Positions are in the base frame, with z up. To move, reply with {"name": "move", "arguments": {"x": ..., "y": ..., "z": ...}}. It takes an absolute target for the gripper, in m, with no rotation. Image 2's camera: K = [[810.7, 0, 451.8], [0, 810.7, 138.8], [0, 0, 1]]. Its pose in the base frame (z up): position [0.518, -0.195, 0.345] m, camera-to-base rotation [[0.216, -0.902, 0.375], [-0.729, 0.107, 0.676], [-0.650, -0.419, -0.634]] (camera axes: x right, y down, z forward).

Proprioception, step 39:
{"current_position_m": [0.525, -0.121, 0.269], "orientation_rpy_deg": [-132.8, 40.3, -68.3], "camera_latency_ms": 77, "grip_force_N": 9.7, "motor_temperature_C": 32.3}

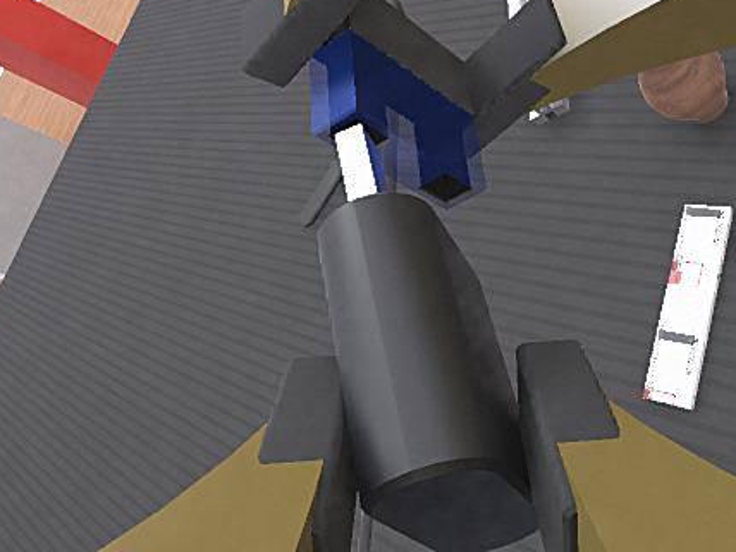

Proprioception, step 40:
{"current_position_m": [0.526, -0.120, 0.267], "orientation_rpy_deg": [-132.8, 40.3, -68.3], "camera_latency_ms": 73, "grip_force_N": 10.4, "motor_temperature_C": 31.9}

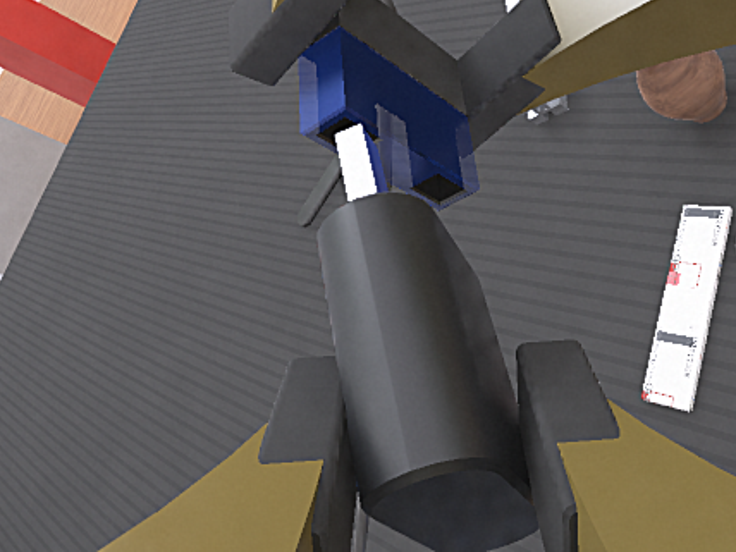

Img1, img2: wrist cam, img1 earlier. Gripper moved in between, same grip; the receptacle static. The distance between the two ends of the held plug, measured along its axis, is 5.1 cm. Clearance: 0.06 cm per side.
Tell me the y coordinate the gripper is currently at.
-0.120 m
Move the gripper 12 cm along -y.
{"name": "move", "arguments": {"x": 0.526, "y": -0.240, "z": 0.267}}
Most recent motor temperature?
31.9 C
